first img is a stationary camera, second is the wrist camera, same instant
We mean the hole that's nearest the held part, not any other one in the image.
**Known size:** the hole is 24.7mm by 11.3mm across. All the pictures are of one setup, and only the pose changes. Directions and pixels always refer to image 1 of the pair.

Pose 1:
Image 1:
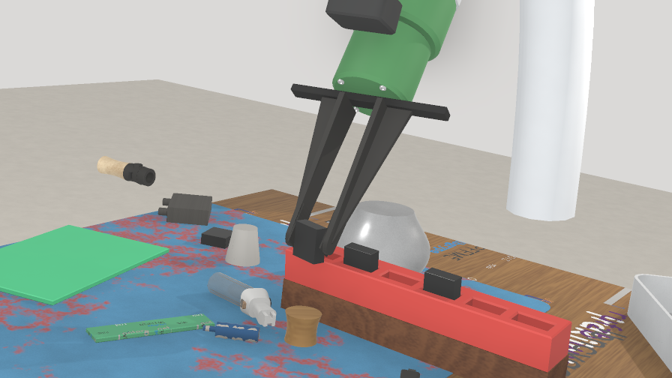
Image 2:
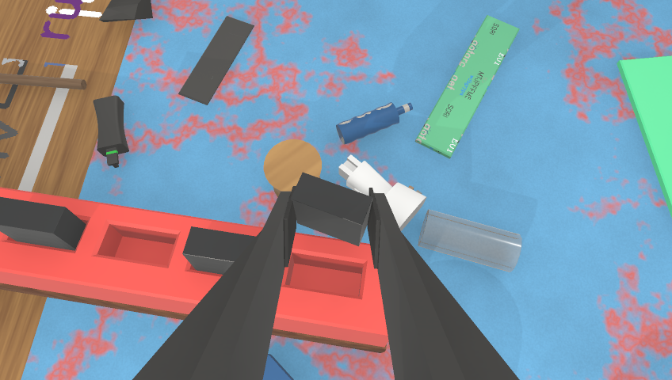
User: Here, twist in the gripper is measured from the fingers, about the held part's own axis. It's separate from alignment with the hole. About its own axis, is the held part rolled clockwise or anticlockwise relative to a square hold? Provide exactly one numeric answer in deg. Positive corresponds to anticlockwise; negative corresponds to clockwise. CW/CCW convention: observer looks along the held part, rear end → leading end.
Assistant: -20.5

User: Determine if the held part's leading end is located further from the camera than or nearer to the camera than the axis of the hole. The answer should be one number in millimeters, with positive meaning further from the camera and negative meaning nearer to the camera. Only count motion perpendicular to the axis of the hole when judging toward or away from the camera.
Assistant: -14.4

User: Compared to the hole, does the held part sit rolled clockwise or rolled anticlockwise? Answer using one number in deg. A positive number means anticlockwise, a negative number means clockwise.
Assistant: -12.2

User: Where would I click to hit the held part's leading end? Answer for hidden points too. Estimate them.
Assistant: (308, 258)

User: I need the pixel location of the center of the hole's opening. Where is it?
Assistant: (323, 252)

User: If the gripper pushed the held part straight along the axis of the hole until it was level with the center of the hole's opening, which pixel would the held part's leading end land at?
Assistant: (308, 259)

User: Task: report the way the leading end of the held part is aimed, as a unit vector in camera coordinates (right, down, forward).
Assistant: [-0.10, 0.96, 0.24]

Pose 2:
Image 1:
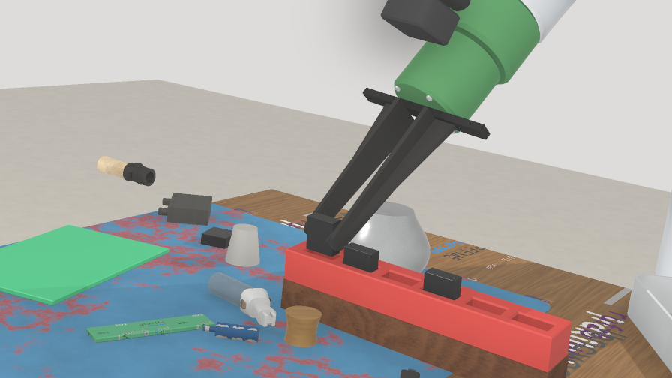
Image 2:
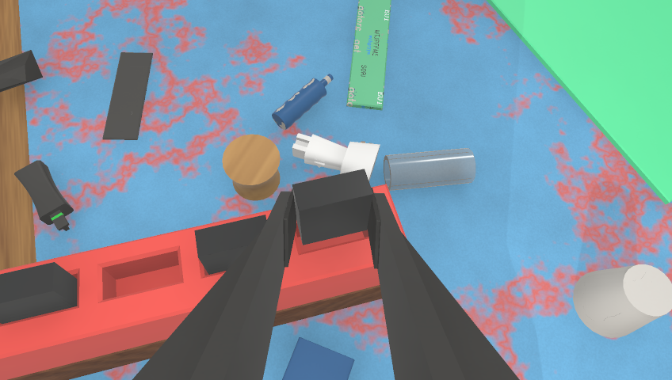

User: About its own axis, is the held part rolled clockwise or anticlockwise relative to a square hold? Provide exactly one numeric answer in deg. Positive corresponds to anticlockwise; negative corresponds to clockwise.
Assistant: 15.6

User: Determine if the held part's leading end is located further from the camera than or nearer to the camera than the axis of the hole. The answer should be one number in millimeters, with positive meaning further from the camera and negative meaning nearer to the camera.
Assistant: -0.4

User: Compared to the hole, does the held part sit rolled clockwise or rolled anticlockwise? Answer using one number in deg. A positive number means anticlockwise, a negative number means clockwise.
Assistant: 0.0

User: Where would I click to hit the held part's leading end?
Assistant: (323, 250)

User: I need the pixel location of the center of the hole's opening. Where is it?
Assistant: (323, 252)

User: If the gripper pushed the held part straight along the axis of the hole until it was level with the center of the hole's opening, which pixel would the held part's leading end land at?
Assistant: (322, 252)

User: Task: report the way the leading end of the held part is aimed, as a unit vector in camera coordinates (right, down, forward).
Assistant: [-0.04, 0.95, 0.32]

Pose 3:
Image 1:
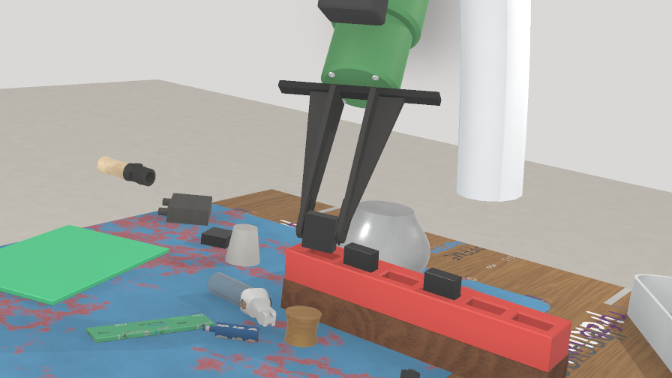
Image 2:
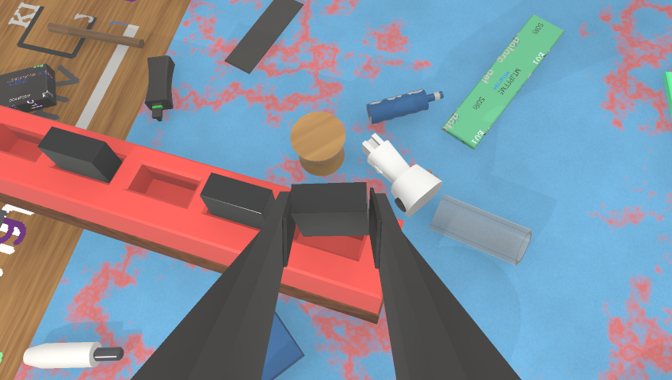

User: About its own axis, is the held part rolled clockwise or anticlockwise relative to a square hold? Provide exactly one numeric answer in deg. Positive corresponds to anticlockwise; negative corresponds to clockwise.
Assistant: 0.5

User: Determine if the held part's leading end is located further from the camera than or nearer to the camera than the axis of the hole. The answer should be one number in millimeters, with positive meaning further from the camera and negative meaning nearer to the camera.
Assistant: -1.3

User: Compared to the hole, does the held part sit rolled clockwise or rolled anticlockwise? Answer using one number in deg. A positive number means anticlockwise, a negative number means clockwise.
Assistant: 17.5

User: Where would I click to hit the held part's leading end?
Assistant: (318, 248)

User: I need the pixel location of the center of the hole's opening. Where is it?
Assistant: (323, 252)

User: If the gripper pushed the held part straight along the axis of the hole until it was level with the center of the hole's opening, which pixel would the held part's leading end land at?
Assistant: (318, 252)

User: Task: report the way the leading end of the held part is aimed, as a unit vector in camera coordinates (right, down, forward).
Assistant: [-0.13, 0.96, 0.26]

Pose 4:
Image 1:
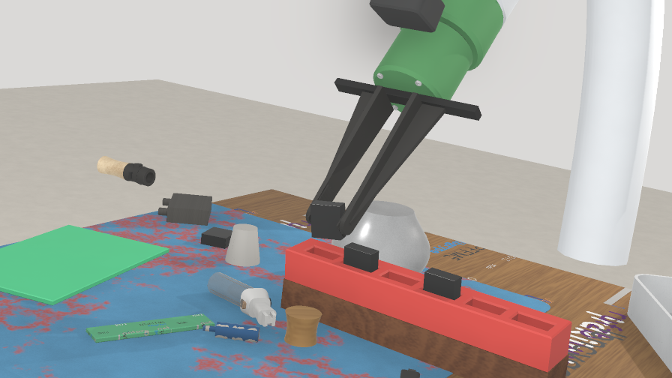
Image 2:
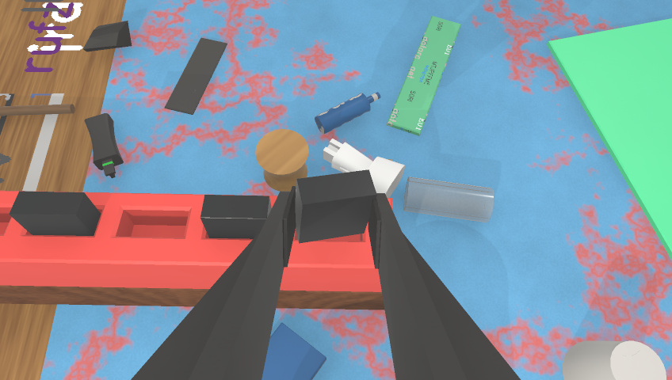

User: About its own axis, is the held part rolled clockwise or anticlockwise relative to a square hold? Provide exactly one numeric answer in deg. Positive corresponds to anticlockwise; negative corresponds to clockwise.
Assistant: 13.6

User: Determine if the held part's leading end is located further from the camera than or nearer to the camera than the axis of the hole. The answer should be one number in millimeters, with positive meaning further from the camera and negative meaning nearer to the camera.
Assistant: 4.9

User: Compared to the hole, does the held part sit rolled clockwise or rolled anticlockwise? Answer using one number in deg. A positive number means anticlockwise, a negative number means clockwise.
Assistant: 13.6

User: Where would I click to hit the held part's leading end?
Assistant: (328, 236)

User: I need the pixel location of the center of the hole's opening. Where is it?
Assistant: (323, 252)

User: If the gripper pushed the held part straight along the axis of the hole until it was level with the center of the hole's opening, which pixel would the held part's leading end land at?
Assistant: (328, 249)

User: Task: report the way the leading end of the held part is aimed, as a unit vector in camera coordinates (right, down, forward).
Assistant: [0.03, 0.96, 0.27]

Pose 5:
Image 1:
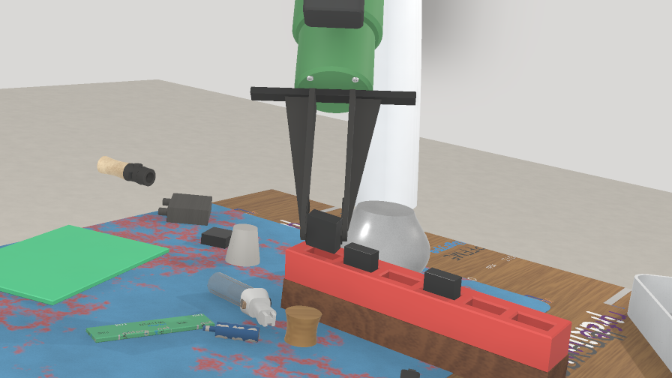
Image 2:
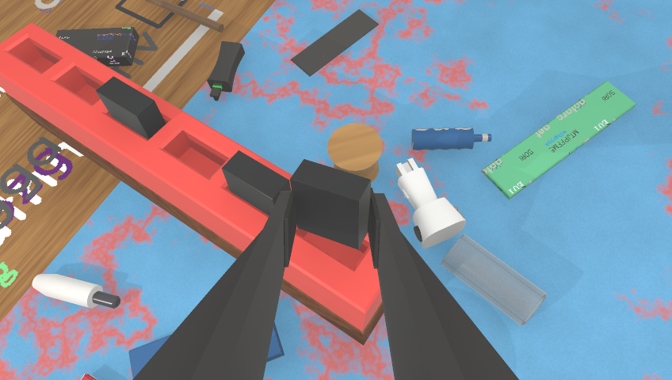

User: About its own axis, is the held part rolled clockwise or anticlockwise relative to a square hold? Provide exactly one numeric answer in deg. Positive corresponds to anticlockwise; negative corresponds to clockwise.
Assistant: -24.1

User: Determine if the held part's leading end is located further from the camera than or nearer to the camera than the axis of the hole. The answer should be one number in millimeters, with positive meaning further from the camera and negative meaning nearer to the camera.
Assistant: -0.6

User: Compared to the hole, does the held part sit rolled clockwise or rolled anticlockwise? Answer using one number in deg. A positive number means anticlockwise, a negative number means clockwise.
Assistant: 9.7

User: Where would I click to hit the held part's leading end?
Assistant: (323, 246)

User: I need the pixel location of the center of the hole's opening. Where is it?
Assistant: (323, 252)

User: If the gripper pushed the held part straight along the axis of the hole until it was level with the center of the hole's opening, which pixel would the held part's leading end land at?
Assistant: (322, 252)

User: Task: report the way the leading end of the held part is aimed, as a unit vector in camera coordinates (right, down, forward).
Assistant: [-0.06, 0.87, 0.49]
